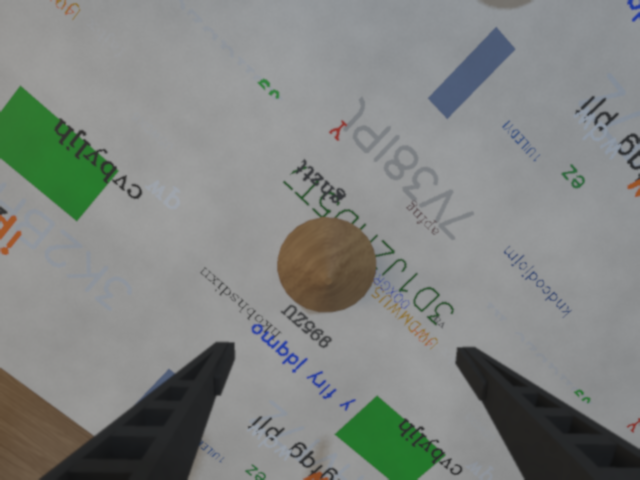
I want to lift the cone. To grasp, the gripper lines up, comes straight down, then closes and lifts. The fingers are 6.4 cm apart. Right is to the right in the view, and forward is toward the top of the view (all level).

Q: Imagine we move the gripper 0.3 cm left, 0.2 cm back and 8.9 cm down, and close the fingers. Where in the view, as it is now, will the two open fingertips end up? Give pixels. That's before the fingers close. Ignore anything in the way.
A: (264, 269) and (389, 272)

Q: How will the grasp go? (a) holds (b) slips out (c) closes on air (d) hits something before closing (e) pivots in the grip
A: b

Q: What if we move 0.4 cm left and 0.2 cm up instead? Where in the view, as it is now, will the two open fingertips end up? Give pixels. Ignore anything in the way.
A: (221, 353) and (444, 357)

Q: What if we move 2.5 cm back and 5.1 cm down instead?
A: (261, 345) and (410, 348)
